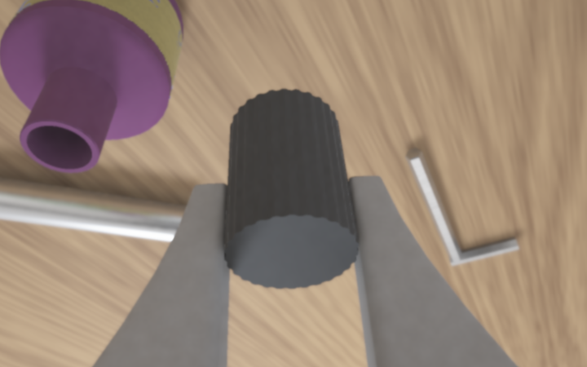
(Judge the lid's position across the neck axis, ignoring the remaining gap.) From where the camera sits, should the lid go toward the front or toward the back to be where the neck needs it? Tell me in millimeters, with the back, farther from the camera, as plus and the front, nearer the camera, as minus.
+20.0 mm
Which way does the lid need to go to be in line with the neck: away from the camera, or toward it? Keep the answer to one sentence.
It needs to go away from the camera.
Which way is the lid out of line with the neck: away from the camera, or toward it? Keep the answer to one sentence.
It is out of line toward the camera.
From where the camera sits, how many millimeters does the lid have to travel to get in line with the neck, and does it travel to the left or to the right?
39.9 mm, to the left
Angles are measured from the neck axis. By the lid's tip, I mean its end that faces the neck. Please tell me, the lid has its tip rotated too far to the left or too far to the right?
Too far to the left.
